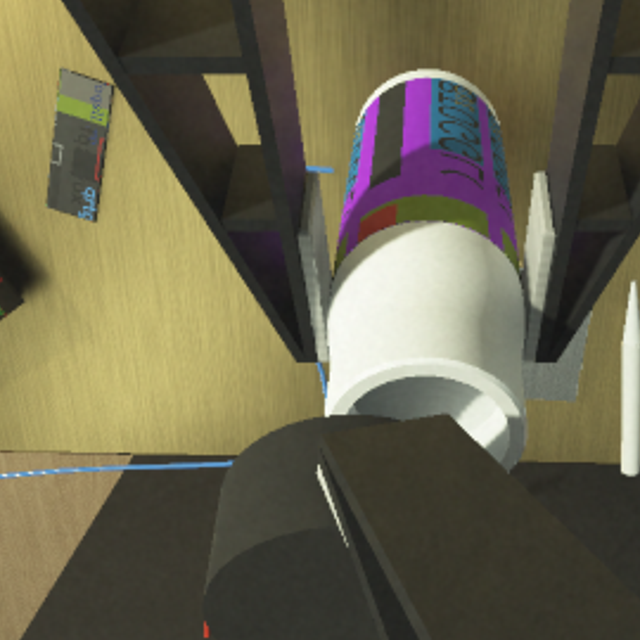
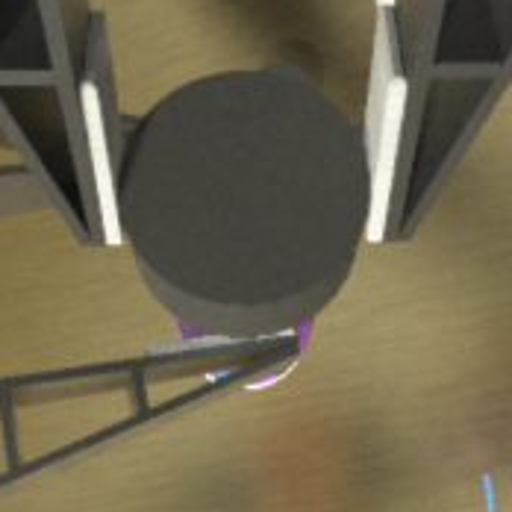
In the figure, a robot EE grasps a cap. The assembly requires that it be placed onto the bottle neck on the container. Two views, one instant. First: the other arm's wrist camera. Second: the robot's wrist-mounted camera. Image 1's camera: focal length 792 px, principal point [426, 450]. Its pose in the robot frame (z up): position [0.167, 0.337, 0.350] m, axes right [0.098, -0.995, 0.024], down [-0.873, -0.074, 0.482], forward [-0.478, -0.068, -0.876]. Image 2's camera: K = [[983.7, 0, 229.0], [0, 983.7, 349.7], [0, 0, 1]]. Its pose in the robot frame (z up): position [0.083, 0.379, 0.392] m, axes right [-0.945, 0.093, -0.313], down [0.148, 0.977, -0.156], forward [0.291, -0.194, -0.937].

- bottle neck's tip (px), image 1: [425, 439]
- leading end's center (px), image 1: [353, 505]
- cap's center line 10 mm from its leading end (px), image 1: [353, 578]
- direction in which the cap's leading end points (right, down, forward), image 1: [-0.06, -0.72, 0.69]
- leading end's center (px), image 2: [244, 230]
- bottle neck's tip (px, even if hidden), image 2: [242, 201]
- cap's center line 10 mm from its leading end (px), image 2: [243, 199]
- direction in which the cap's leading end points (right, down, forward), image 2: [0.02, 0.25, 0.97]
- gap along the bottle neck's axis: 12.1 mm
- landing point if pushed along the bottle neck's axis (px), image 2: [244, 256]
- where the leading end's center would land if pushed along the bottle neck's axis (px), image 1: [360, 432]
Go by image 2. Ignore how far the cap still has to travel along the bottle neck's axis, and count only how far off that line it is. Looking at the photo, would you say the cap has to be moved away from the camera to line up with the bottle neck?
Yes
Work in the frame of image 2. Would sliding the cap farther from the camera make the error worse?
No
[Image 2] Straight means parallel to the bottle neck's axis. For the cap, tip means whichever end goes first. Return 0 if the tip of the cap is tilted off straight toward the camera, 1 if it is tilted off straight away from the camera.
0
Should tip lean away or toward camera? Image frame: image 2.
away
